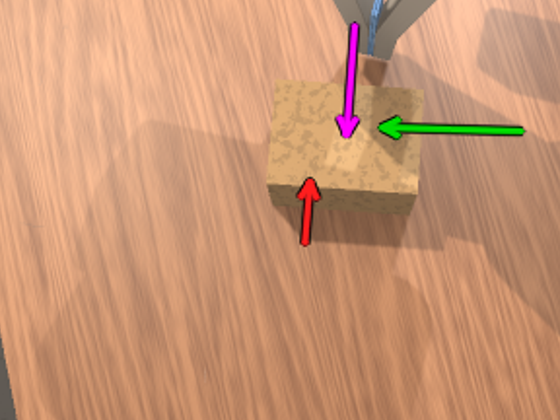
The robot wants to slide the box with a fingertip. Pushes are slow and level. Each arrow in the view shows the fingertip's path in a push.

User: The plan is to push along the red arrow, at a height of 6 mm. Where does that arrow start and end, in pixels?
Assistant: From [305, 242] to [310, 181]

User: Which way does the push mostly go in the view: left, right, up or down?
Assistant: up

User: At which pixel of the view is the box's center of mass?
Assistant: [345, 149]

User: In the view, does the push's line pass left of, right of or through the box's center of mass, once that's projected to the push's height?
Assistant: Left of it

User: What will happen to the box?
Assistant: It slides, and turns clockwise by about 15° (seen from above).
